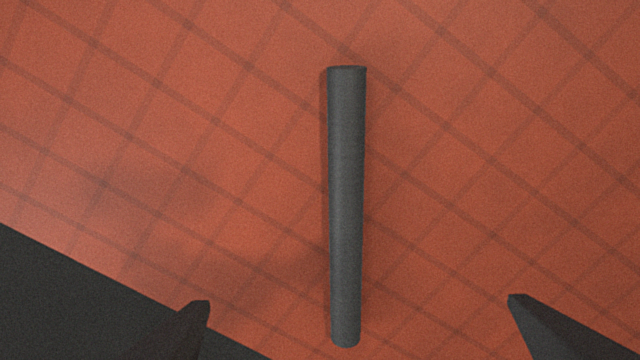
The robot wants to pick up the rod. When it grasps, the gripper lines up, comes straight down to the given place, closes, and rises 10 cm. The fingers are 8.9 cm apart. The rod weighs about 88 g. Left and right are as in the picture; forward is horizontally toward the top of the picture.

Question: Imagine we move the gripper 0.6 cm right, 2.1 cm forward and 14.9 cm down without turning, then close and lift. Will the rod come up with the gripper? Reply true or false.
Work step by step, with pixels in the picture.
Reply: Open fingertips: (276, 117) and (417, 114)
Their height above the table: 1.1 cm
Way in: clear.
The fingers overlap it by 1.3 cm from their tips.
Width at the pads: 2.3 cm
Once gripped, the pads press on it head-on.
Weight: about 88 g
Center of mass: (345, 221), 7.5 cm horizontally from the middle of where it's gripped
The pads can hold that.
Answer: true

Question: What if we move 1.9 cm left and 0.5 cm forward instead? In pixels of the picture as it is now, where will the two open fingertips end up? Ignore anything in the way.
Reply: (145, 291) and (447, 285)

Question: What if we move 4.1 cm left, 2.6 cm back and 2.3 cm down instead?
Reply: (127, 319) and (360, 314)
